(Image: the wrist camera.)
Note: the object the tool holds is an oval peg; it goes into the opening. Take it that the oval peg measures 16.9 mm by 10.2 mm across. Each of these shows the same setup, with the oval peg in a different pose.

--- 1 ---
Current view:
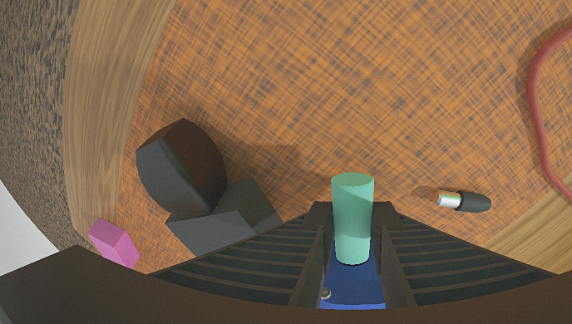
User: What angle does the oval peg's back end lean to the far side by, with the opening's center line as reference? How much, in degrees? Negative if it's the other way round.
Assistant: 0
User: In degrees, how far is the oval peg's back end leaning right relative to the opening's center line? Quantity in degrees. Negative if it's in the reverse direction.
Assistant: 0
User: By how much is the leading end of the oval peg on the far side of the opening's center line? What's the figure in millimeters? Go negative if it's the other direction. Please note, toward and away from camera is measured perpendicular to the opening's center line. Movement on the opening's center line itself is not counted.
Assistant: 0.1
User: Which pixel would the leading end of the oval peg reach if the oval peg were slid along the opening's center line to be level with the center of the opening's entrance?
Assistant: x=352, y=257

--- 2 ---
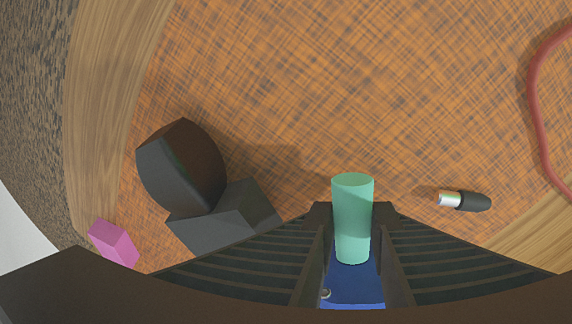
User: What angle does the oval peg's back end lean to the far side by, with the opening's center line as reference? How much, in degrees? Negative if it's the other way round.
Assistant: 0
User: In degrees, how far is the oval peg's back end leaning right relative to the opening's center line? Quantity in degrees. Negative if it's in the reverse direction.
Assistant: 0
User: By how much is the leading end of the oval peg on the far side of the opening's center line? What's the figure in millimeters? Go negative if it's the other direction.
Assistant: 0.0
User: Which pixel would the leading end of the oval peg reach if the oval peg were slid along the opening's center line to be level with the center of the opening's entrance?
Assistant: x=352, y=257
